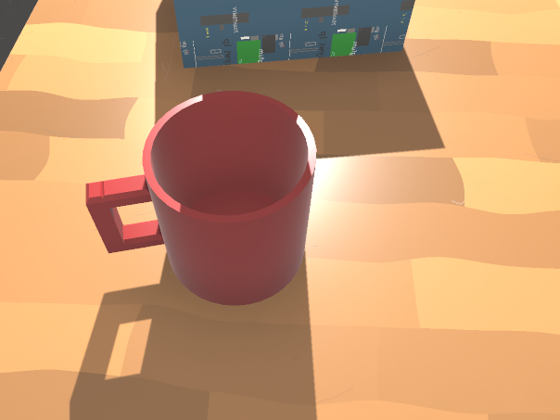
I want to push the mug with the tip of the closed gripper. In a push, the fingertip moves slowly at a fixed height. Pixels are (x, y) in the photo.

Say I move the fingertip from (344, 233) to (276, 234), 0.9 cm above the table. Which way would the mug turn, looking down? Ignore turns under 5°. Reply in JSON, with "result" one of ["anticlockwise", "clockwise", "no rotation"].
{"result": "no rotation"}

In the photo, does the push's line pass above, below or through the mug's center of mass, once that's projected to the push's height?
Through it

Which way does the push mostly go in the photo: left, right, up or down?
left
